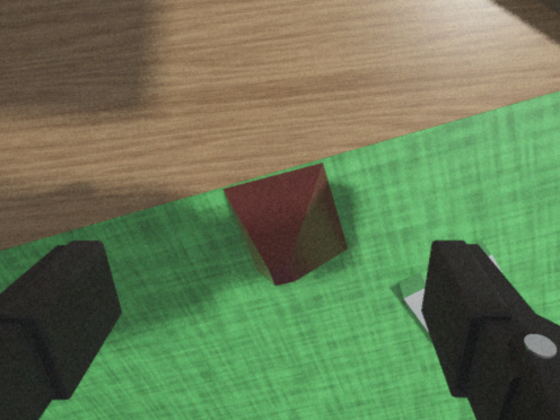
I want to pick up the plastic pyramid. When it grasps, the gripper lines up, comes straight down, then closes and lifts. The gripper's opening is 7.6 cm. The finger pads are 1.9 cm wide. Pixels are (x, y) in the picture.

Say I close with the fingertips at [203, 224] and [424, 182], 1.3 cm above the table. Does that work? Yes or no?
Yes
